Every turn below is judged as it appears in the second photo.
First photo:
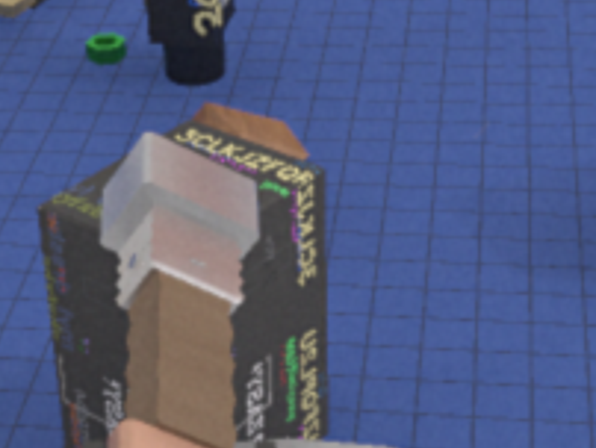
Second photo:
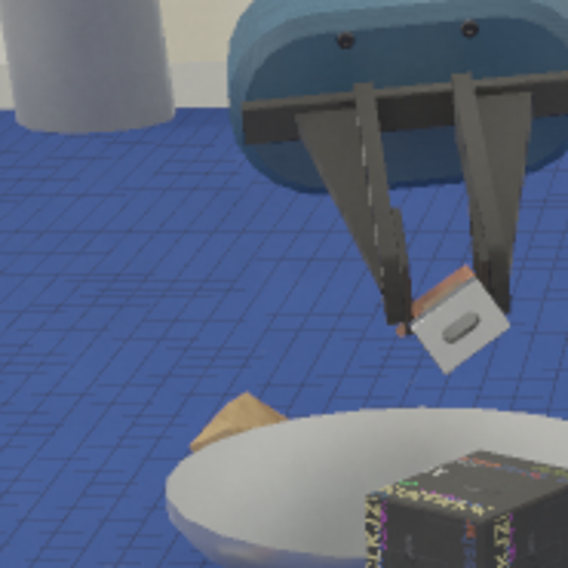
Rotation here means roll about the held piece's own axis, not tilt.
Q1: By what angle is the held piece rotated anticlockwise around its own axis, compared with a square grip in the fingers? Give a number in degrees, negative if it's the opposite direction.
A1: 31
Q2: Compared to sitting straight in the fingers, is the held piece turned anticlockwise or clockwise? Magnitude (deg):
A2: 31° anticlockwise
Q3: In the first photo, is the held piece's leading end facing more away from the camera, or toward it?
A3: away
